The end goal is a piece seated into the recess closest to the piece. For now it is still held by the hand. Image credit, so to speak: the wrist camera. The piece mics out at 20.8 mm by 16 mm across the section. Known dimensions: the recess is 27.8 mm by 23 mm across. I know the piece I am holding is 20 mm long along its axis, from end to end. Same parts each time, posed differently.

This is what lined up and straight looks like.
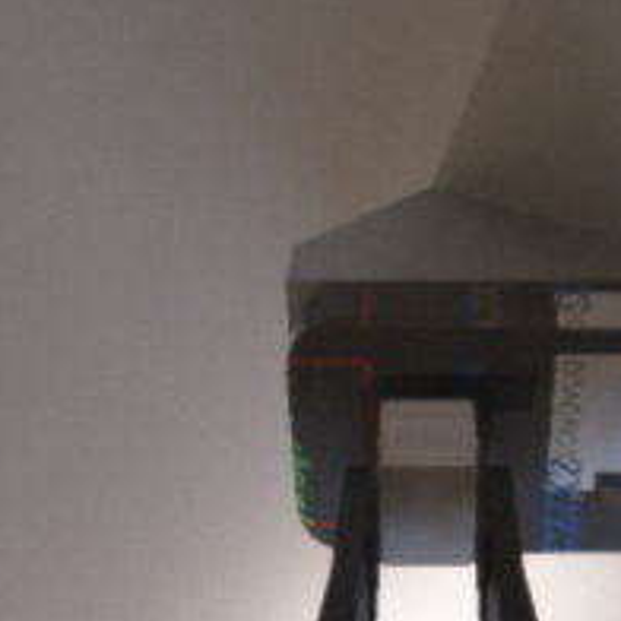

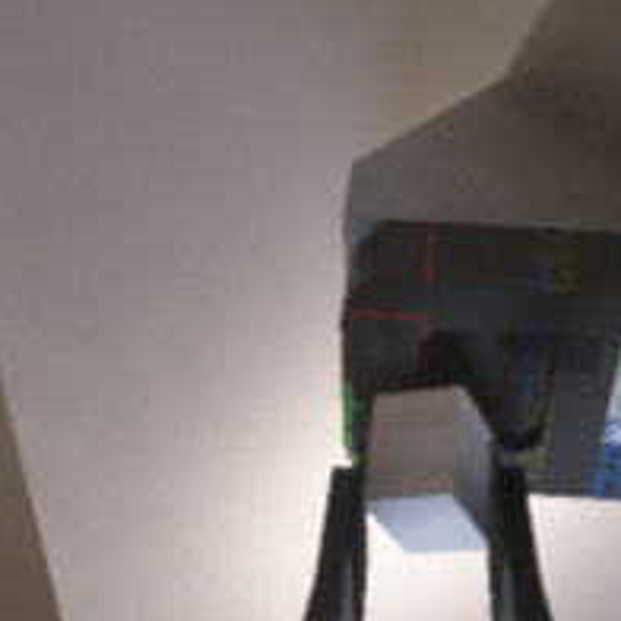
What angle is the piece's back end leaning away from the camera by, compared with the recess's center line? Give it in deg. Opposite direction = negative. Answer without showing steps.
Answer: 15
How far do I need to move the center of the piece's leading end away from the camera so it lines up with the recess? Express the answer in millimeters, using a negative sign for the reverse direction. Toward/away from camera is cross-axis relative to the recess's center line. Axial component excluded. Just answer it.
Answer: -4
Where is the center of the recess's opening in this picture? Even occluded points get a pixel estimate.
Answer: (483, 394)

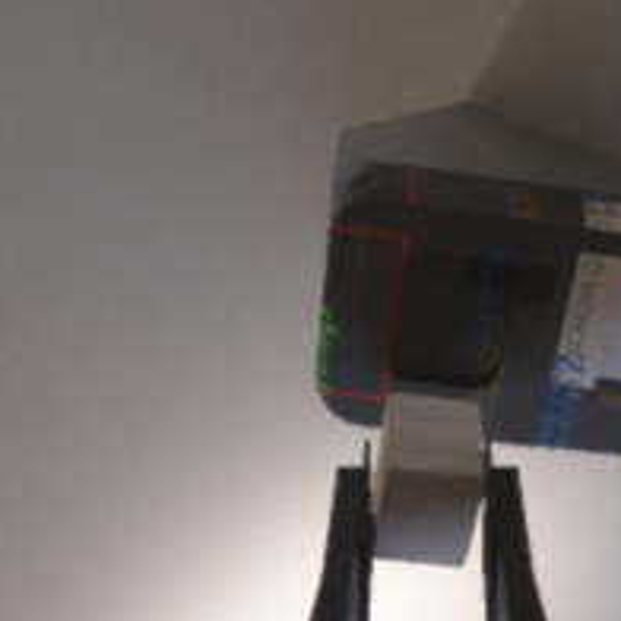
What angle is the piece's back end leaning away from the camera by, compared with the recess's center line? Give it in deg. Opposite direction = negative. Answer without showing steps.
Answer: 5
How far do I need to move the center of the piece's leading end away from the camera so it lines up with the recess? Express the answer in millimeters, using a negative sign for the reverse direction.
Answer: -9
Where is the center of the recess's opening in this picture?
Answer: (449, 323)

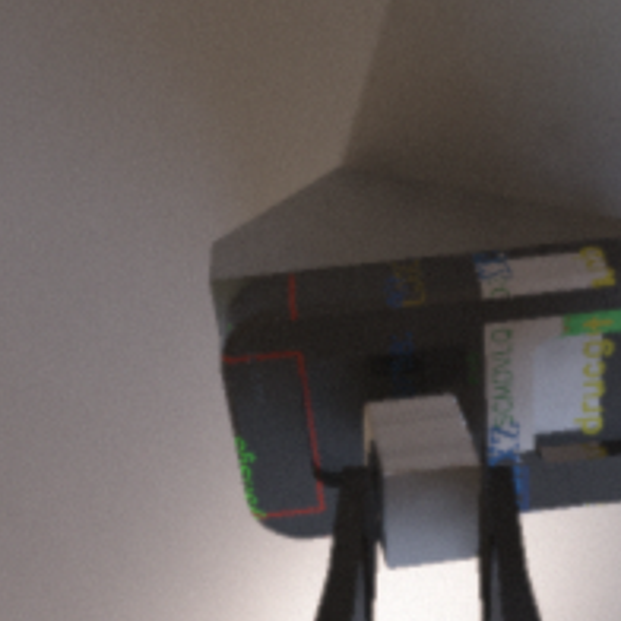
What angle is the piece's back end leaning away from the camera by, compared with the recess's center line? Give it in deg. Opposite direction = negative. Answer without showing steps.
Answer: 2
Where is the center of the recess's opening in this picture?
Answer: (368, 423)

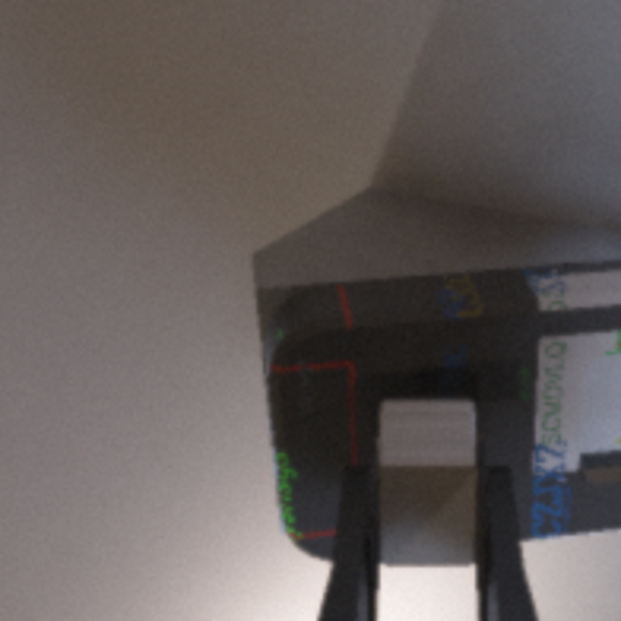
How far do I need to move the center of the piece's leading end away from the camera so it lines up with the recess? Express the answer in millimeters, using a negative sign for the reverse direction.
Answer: -2
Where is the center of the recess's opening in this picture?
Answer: (415, 438)

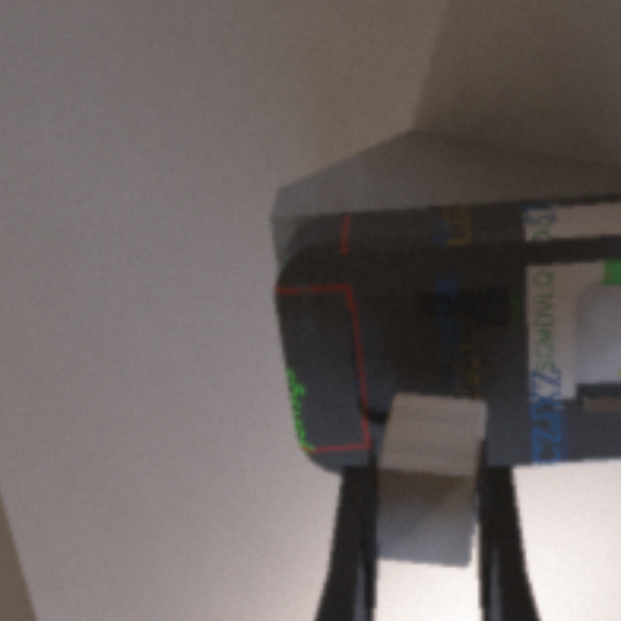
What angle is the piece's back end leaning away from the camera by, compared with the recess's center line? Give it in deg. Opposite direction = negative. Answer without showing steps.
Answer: 5
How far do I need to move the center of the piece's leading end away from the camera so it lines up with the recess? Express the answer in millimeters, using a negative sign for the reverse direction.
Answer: -5
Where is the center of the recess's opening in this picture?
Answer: (413, 361)
